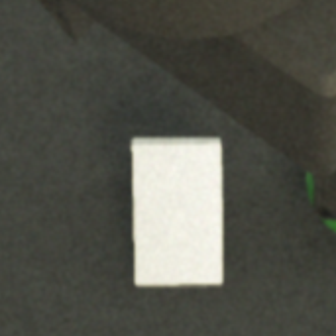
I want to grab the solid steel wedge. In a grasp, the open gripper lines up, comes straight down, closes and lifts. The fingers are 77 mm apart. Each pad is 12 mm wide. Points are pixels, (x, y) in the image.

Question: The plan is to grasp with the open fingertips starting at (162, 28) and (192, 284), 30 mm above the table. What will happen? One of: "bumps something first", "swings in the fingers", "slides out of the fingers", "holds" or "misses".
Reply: misses
